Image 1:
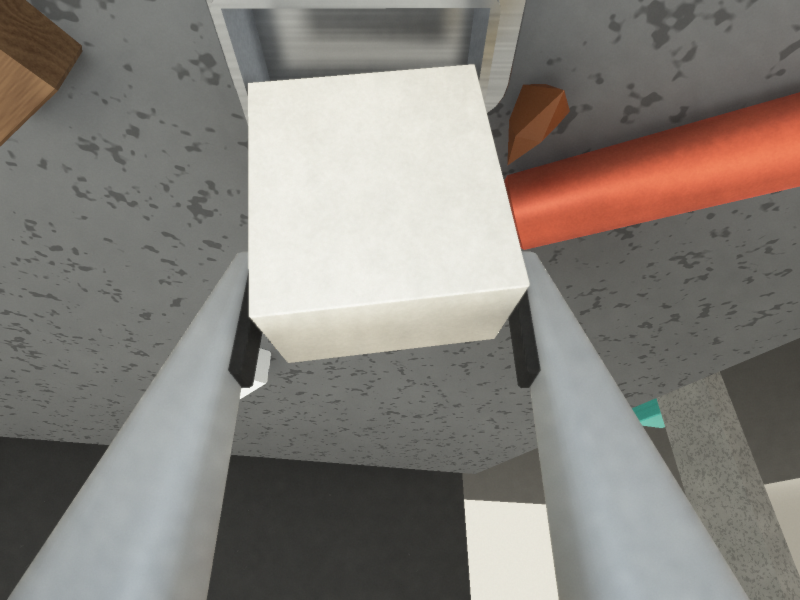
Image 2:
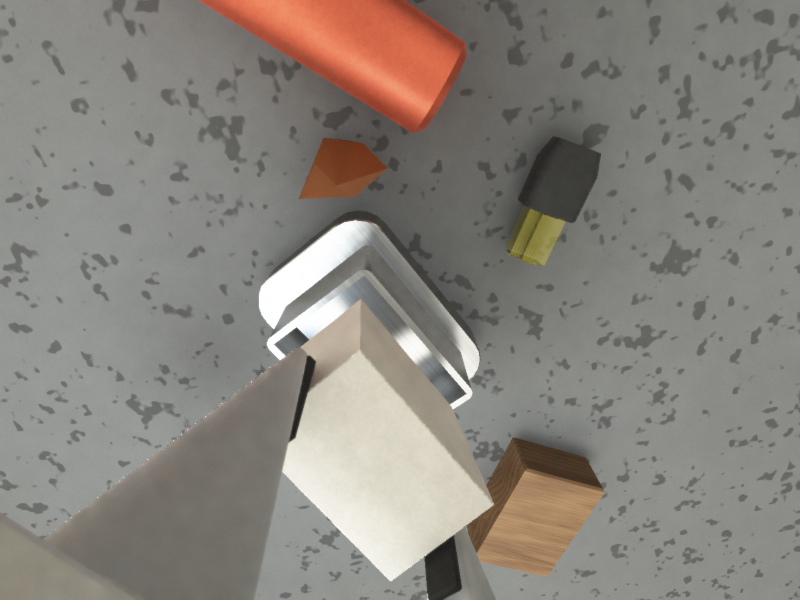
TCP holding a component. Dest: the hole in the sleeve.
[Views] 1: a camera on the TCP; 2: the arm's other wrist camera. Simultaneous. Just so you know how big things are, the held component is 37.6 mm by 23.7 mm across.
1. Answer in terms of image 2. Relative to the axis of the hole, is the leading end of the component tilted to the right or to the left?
left
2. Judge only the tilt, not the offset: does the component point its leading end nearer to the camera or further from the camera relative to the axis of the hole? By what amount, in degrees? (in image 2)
further, 12°
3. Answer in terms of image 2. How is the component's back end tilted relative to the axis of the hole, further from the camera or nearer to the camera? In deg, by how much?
nearer, 12°
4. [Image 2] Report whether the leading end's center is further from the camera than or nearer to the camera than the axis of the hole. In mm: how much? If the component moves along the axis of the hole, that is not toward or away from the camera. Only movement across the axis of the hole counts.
nearer, 1.4 mm
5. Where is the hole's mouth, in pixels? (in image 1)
x=362, y=92
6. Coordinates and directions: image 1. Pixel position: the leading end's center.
x=366, y=124
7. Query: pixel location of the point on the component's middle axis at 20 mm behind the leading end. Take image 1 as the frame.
x=377, y=214
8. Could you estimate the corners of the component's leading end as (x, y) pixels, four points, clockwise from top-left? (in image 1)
x=248, y=82, x=474, y=63, x=456, y=156, x=280, y=173
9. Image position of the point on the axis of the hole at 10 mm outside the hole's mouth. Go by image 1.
x=360, y=126
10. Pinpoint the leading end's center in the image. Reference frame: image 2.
x=371, y=382
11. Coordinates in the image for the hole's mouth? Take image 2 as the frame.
x=372, y=369
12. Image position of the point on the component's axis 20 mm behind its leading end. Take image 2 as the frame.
x=373, y=417
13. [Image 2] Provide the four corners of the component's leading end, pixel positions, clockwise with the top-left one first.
x=287, y=357, x=360, y=298, x=451, y=406, x=381, y=460
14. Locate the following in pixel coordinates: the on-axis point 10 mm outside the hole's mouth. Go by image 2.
x=371, y=390
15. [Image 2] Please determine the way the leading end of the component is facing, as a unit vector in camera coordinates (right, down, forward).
[-0.08, -0.20, 0.98]
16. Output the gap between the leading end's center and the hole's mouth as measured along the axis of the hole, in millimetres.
8.4 mm
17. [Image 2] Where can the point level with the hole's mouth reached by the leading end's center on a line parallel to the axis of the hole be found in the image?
x=372, y=365
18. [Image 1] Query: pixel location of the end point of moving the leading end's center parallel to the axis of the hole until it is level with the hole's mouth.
x=368, y=96
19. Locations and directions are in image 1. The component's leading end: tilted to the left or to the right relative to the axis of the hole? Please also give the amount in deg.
left, 8°
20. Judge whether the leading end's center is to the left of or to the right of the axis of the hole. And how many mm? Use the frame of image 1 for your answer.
right, 1.2 mm
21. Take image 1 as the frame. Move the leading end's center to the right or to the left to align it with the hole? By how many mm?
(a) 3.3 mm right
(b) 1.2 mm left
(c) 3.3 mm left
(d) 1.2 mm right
b
